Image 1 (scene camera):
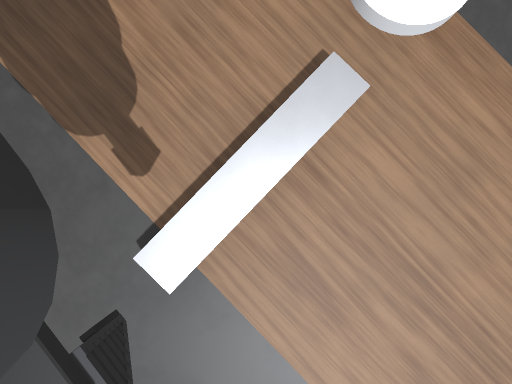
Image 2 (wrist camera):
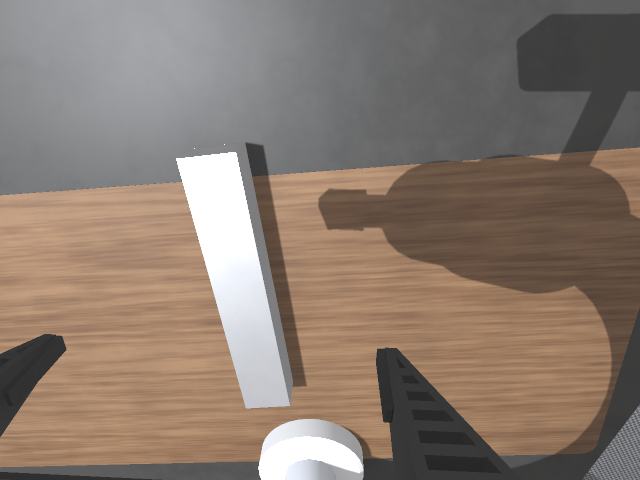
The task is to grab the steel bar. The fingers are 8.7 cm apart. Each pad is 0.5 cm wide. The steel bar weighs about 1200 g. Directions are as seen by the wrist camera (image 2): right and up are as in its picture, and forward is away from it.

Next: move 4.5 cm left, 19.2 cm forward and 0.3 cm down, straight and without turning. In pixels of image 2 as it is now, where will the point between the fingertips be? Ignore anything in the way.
(224, 283)

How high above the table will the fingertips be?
-1.9 cm

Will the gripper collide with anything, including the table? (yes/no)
yes
